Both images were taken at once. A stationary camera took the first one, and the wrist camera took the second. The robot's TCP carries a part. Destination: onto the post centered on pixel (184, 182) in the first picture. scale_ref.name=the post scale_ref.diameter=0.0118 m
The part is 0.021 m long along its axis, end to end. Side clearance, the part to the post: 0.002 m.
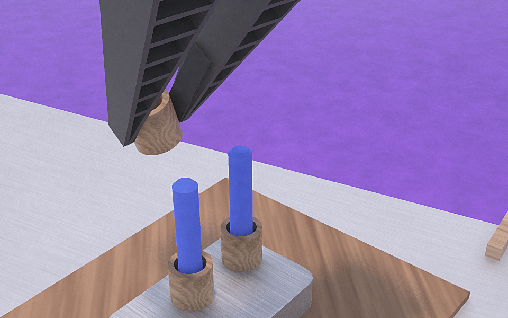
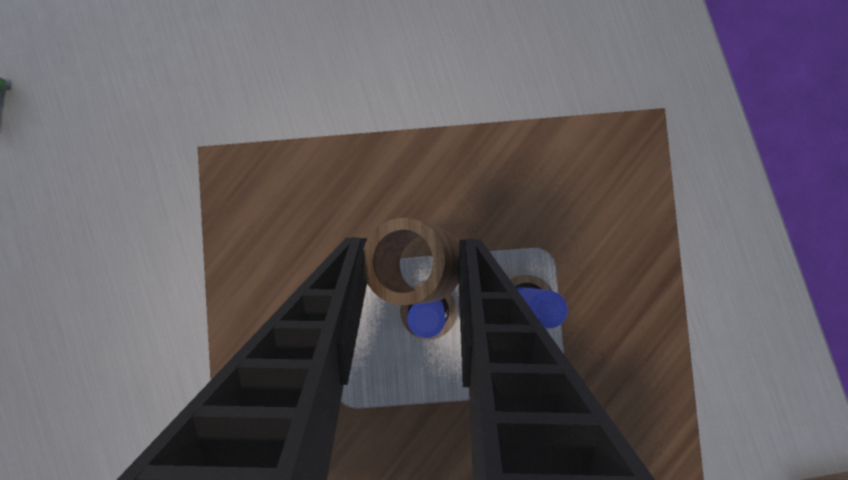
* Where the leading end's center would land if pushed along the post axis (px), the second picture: (427, 264)
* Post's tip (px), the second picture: (426, 319)
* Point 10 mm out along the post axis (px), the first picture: (183, 163)
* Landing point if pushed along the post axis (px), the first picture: (161, 168)
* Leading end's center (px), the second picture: (426, 263)
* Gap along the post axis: 15.4 mm
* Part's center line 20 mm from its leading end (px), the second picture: (403, 261)
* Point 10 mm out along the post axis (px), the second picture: (425, 321)

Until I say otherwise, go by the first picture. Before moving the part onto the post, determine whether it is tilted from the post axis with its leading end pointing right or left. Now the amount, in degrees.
Right, 12.6°

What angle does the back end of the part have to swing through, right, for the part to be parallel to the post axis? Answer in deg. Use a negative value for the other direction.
12.6
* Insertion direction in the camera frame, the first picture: [0.00, 0.85, 0.52]
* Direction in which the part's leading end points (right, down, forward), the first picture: [0.20, 0.73, 0.66]

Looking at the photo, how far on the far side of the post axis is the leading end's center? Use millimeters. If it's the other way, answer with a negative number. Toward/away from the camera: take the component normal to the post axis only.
13.5

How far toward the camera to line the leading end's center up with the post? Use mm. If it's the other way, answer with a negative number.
13.5
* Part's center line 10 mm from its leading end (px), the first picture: (152, 122)
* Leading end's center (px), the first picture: (159, 139)

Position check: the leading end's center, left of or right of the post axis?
Left

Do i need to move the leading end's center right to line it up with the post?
Yes
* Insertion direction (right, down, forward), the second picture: [0.02, 0.06, 1.00]

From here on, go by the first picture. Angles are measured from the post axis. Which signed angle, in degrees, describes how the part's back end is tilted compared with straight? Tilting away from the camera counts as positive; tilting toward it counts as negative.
-9.1°

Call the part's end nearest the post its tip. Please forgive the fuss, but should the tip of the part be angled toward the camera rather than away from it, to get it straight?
Yes
